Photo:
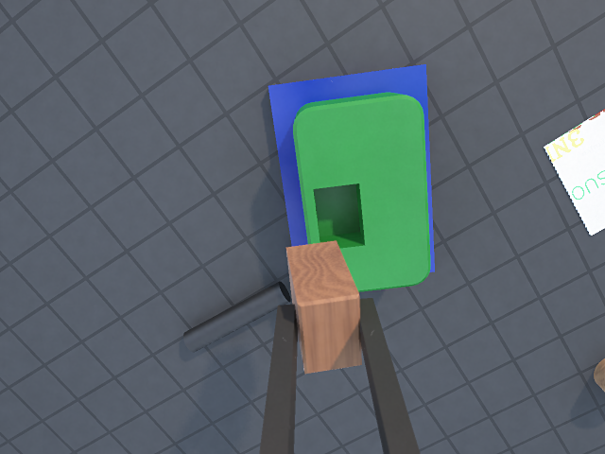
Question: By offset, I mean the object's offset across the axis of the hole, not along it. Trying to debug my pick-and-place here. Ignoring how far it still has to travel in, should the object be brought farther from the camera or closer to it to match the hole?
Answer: Closer
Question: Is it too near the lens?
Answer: No
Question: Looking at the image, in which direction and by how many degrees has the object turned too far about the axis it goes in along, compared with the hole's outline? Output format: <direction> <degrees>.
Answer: clockwise 2
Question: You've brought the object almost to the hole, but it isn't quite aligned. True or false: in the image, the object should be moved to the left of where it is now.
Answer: False
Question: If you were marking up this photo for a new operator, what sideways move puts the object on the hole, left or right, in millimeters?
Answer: Right, 13 mm
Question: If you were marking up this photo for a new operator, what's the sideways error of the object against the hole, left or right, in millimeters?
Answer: Left, 13 mm
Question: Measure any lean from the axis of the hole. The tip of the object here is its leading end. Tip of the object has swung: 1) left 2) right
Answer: 1
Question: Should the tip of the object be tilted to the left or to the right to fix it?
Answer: The tip should be tilted to the right.
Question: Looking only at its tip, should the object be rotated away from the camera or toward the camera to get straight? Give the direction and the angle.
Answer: Away from the camera, 7°
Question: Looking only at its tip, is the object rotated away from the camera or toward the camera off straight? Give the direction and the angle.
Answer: Toward the camera, 7°
